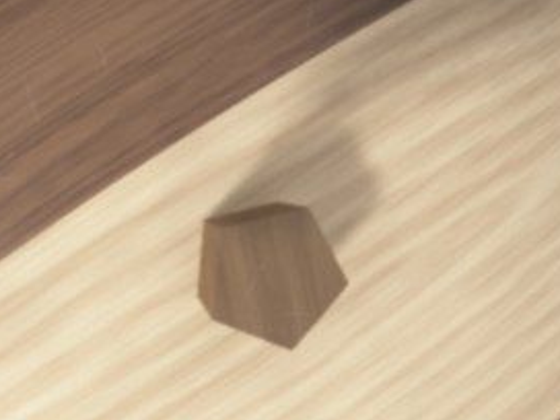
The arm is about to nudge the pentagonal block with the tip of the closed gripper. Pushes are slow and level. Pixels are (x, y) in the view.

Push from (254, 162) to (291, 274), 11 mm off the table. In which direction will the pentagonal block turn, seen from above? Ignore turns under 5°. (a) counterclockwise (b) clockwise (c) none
b

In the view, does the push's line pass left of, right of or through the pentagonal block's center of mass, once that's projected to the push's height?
Right of it

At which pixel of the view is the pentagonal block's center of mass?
(264, 269)

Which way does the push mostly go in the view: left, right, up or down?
down
